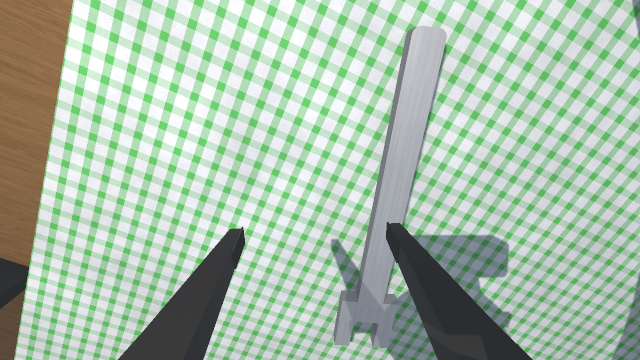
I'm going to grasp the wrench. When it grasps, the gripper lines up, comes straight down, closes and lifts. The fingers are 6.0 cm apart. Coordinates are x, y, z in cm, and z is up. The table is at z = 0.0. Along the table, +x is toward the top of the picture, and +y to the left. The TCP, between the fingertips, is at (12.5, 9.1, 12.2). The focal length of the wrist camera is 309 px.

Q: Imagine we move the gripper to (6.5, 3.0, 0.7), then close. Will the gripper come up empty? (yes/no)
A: no

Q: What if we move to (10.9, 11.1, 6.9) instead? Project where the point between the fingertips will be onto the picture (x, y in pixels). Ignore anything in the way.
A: (280, 211)

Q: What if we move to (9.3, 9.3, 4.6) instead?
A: (311, 217)

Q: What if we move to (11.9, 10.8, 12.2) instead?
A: (277, 244)

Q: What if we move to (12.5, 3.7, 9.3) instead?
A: (419, 202)

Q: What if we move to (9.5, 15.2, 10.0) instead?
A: (197, 263)

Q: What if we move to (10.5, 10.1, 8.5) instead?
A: (296, 229)
